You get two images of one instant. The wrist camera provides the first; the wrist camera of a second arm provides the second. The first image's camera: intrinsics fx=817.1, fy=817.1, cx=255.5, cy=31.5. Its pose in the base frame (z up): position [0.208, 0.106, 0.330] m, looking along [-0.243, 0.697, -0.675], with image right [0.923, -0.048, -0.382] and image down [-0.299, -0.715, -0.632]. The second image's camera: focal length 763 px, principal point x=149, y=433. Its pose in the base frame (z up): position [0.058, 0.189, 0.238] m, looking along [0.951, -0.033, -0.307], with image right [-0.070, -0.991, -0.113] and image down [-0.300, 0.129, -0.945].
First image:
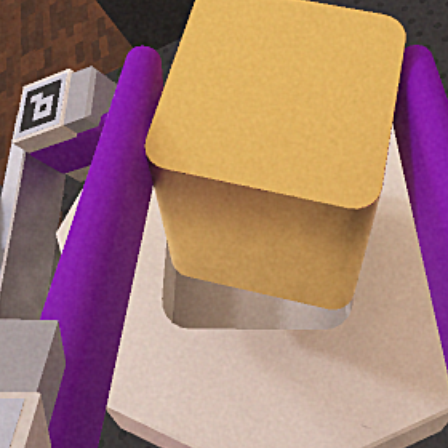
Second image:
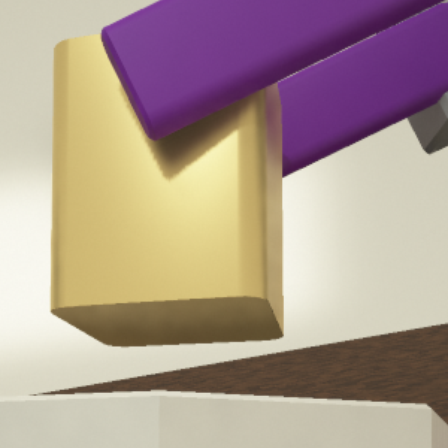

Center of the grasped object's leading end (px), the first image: x=277, y=206
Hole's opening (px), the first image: x=257, y=236
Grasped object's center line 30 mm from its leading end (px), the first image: x=280, y=114
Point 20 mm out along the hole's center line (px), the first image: x=255, y=188
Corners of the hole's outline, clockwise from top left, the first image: x=173, y=154, x=344, y=154, x=354, y=329, x=159, y=328
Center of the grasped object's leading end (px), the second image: x=175, y=325
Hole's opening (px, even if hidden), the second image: x=170, y=418
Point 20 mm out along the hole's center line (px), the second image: x=171, y=279
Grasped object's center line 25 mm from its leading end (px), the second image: x=175, y=160
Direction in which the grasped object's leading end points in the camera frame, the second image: [0.00, 1.00, -0.07]
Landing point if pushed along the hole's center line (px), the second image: x=174, y=420
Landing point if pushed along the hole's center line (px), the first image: x=277, y=238
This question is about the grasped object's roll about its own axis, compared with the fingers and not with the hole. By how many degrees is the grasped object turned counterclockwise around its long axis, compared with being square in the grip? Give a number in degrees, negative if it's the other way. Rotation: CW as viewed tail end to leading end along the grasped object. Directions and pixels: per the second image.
-13
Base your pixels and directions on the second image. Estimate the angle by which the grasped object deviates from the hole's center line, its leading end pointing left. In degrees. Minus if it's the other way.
0
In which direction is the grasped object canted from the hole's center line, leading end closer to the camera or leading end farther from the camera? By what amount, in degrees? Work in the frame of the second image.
Closer, 1°
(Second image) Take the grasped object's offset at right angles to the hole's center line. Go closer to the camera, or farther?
Closer.
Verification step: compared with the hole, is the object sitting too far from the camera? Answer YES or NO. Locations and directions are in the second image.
YES
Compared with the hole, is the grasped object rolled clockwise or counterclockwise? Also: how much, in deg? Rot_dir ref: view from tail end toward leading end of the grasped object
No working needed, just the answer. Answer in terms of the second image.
Clockwise, 13°
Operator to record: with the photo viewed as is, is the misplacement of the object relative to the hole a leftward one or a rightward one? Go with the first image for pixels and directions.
Rightward
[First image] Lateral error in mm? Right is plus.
3.5 mm
